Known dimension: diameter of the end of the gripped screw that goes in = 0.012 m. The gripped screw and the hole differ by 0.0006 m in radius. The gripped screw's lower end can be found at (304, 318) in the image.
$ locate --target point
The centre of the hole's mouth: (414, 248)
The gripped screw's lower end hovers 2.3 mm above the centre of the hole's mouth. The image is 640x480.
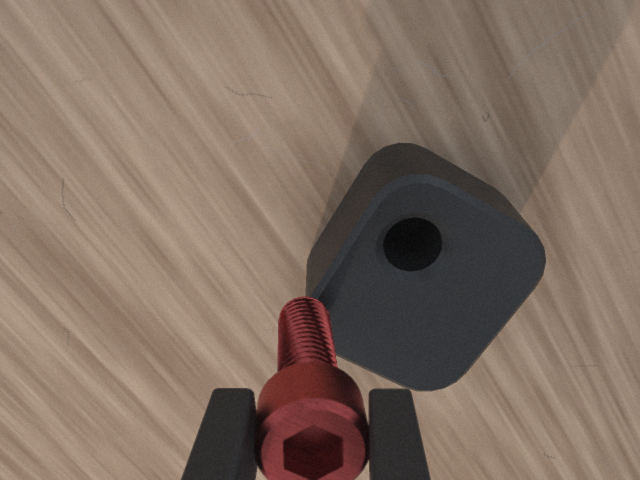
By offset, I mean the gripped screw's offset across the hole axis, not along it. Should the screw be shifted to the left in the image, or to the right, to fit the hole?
It should be shifted to the right.
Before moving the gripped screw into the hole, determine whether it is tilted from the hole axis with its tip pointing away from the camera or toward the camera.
away
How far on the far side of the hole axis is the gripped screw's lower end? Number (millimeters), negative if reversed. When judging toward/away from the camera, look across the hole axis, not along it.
13.1
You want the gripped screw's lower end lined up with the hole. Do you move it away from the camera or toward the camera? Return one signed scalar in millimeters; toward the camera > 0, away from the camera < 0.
13.1
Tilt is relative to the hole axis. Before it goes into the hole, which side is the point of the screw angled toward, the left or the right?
It's angled toward the left.
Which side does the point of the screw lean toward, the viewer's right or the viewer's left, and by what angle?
The viewer's left, 4°
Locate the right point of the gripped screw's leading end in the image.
(329, 315)
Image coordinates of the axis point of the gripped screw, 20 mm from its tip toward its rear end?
(307, 365)
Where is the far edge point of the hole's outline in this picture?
(416, 275)
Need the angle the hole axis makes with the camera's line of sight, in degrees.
27°
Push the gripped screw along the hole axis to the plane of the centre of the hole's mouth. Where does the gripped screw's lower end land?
(304, 313)
